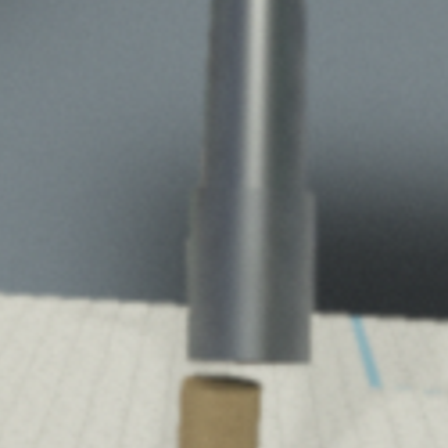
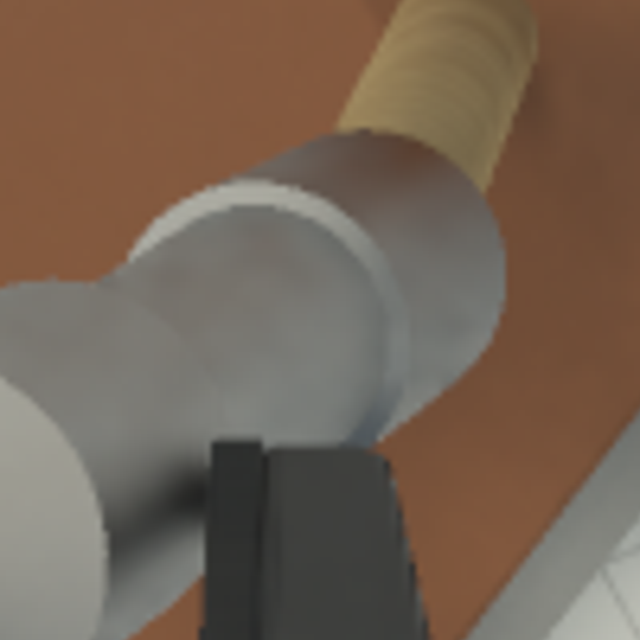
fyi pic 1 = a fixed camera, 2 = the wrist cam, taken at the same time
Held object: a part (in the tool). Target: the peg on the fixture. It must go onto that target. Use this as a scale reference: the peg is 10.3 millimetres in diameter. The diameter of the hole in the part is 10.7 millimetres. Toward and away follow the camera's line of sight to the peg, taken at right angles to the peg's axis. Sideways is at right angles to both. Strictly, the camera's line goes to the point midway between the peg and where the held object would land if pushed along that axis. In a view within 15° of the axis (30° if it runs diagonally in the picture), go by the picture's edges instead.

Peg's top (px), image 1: (221,382)
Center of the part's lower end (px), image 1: (248,363)
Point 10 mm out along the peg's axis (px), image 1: (226,303)
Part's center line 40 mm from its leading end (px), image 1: (257,38)
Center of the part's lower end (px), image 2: (369,268)
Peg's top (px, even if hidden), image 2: (343,312)
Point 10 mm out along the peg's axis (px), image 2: (315,374)
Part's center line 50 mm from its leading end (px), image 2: (66,456)
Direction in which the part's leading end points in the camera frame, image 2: [0.27, -0.19, 0.94]
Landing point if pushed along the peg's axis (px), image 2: (375,256)
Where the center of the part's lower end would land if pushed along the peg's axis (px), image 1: (247,380)
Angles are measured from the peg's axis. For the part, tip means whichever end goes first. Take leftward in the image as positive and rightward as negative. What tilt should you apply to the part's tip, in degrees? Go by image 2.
10°
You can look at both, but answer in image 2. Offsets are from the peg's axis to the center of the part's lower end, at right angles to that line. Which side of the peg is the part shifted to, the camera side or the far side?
The camera side, 3.8 mm.
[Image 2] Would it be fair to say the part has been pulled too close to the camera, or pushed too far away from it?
pulled
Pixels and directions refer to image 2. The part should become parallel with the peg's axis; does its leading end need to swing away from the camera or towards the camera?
Towards
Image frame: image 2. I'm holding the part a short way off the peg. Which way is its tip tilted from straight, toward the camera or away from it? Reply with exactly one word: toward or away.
away
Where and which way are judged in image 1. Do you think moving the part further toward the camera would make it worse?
No
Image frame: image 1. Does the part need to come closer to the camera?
Yes.
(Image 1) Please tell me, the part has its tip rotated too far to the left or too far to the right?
Too far to the right.
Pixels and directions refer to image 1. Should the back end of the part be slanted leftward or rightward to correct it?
It should be slanted rightward.
